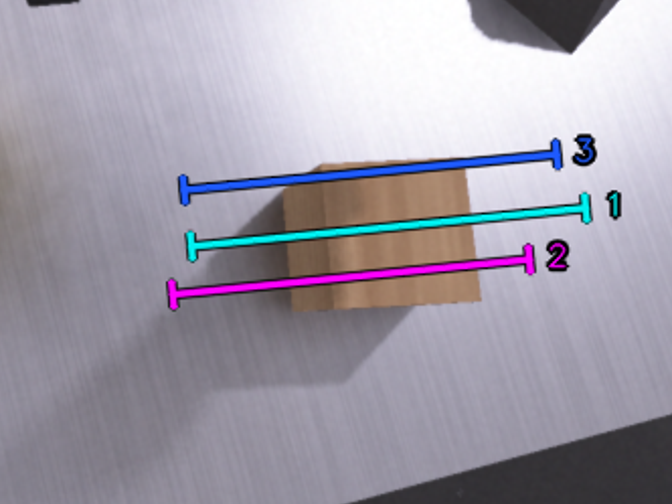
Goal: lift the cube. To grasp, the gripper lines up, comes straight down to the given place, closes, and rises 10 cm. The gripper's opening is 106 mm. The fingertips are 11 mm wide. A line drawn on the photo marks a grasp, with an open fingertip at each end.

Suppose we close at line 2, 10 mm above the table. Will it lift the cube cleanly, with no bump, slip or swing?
Yes
